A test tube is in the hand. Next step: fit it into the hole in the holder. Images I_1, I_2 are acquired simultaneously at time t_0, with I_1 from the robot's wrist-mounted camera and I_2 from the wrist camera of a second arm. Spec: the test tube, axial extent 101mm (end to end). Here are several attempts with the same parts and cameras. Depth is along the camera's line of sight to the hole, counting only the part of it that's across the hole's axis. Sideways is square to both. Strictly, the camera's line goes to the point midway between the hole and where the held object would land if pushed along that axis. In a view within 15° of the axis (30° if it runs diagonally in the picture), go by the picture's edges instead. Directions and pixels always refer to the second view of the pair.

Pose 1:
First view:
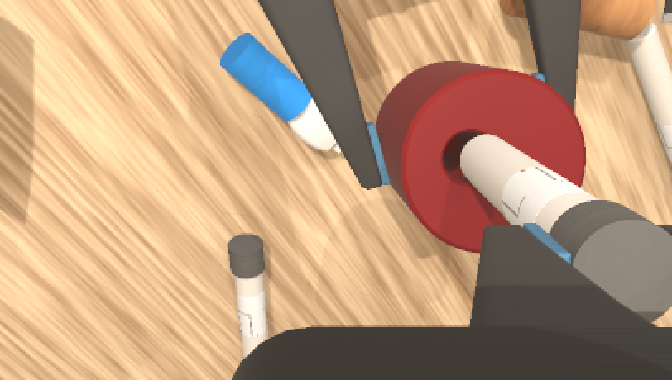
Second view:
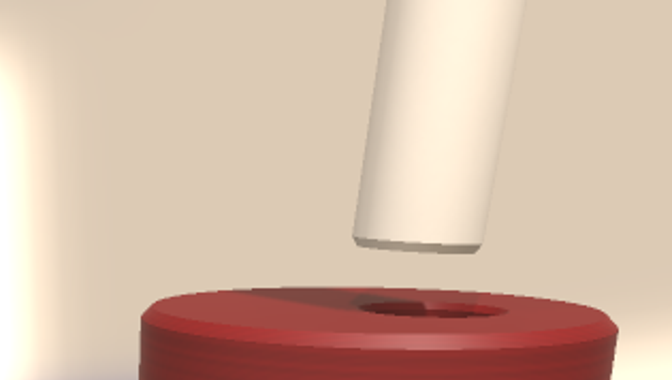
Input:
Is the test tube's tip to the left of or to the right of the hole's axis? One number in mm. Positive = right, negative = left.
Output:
-2
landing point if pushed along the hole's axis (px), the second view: [408, 309]

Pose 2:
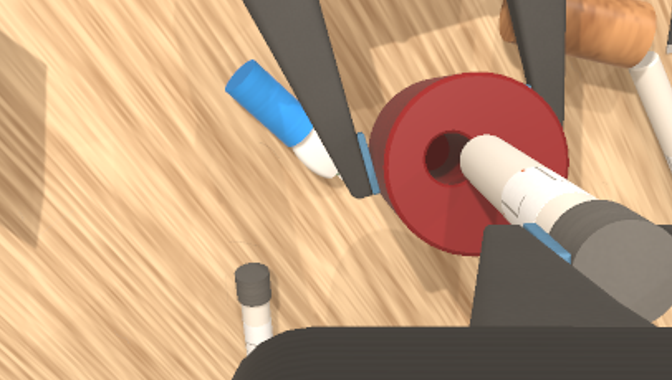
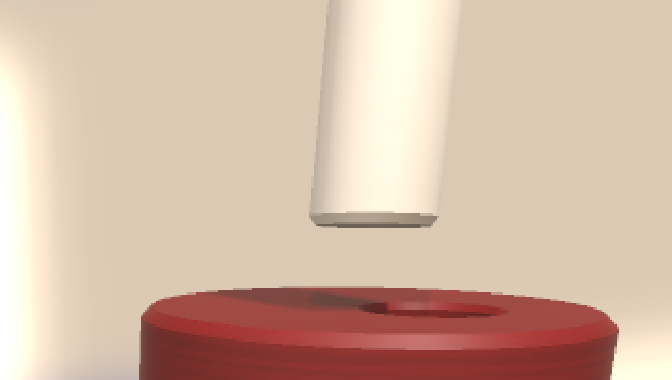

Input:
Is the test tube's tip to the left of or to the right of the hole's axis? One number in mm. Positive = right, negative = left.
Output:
-7

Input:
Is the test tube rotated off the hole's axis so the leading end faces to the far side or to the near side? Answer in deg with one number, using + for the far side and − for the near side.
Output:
-5.1
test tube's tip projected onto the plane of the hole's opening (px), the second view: [364, 308]

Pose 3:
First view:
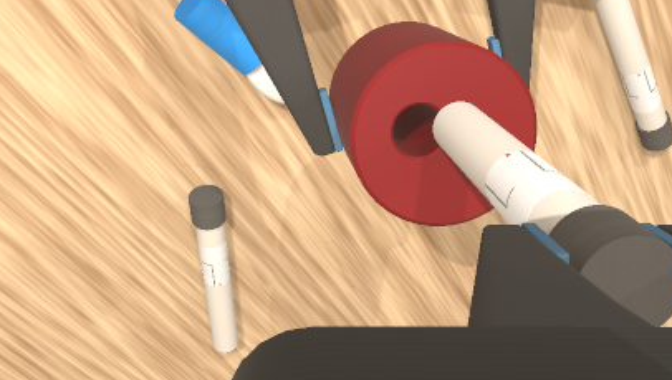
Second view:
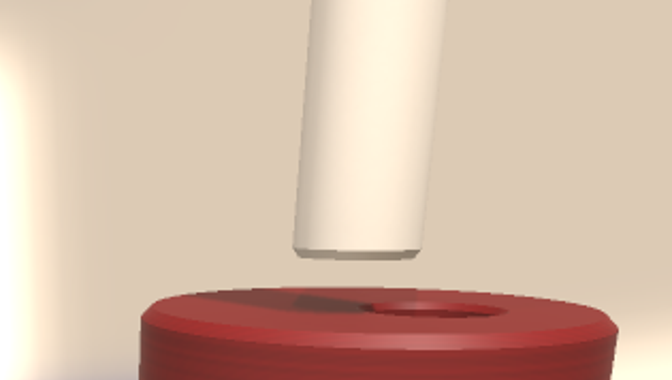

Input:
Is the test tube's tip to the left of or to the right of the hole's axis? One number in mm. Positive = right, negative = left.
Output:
-8

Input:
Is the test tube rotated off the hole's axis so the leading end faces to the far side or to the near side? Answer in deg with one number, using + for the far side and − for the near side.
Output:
-0.9
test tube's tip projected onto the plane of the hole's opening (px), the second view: [350, 310]

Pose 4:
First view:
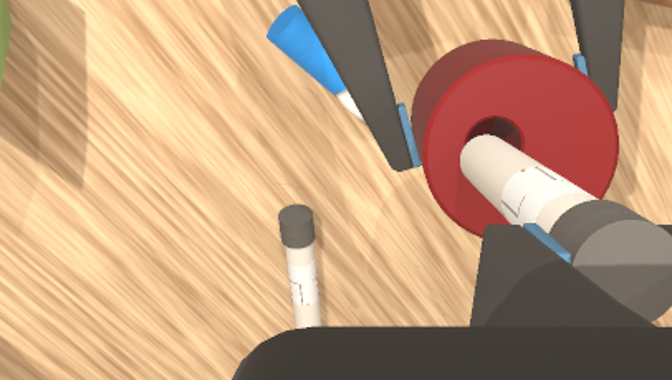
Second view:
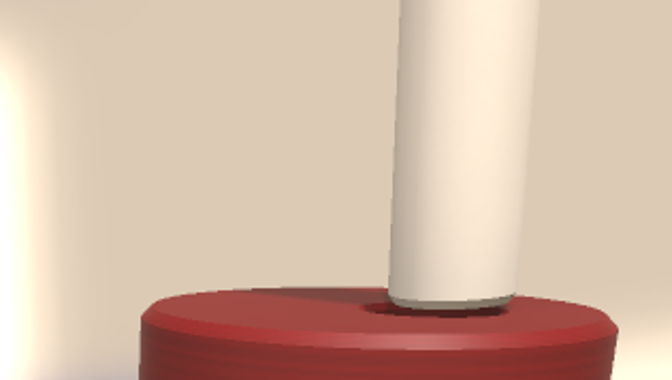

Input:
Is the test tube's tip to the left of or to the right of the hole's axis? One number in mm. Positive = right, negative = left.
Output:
+2

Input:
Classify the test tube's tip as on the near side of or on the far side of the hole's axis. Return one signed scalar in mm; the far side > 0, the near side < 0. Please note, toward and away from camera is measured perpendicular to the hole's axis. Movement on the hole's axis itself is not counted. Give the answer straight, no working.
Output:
+4

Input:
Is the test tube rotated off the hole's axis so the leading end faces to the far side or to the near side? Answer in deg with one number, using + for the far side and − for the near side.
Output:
+3.2
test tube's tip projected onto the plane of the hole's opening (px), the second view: [450, 306]

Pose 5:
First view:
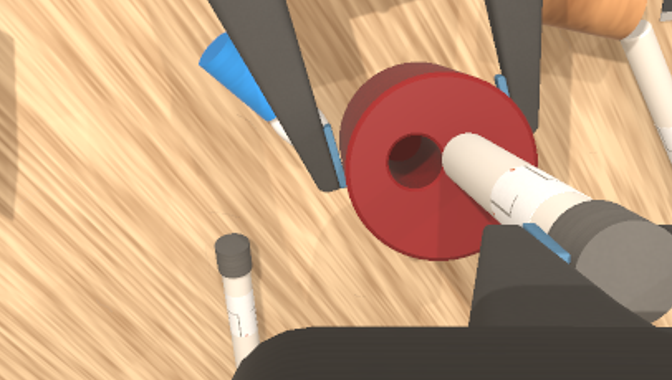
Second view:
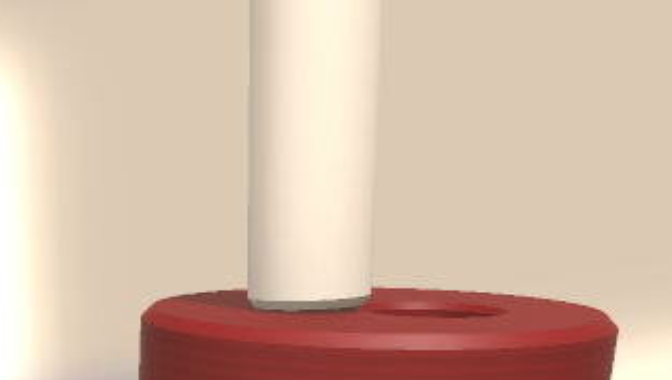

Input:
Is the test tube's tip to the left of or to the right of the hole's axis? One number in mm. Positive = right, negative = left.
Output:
-13

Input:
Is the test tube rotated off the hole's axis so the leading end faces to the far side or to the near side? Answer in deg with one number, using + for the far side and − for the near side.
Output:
-0.2
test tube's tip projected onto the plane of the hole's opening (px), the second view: [307, 308]
